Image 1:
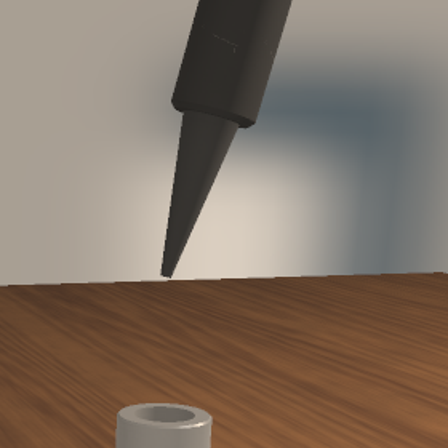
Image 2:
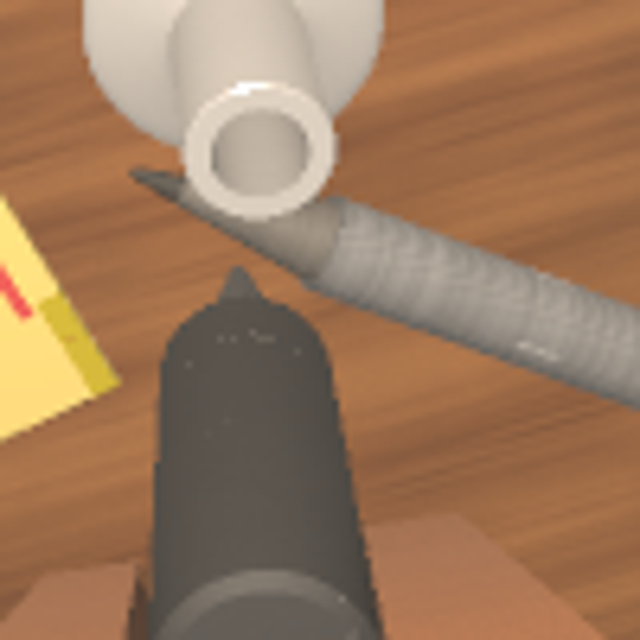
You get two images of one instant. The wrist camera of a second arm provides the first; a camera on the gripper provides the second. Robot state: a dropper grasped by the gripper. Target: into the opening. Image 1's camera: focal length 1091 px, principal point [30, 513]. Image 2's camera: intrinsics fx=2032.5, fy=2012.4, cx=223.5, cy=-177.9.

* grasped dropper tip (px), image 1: [165, 276]
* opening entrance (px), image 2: [260, 153]
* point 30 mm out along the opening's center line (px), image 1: [172, 258]
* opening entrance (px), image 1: [164, 414]
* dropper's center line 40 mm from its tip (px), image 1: [228, 60]
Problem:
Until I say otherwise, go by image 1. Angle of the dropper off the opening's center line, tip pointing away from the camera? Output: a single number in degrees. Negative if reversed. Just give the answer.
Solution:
-5
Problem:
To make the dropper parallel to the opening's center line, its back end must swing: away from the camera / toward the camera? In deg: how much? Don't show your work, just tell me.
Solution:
toward, 5°
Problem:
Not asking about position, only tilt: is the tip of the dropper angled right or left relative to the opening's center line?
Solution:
left
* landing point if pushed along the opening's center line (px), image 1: [158, 408]
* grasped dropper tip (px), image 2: [238, 275]
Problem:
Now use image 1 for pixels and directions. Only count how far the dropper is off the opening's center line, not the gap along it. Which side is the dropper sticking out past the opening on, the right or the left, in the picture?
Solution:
left
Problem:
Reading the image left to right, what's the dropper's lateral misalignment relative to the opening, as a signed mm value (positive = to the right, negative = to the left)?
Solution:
-1 mm
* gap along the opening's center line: 26 mm
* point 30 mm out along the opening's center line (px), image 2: [287, 289]
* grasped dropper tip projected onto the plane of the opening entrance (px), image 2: [220, 159]
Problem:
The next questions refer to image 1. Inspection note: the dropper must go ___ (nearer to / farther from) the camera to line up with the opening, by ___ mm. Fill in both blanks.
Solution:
Nearer to, 5 mm
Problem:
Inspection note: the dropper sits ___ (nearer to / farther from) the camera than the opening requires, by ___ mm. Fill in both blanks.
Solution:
Farther from, 5 mm
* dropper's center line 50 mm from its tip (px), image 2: [251, 463]
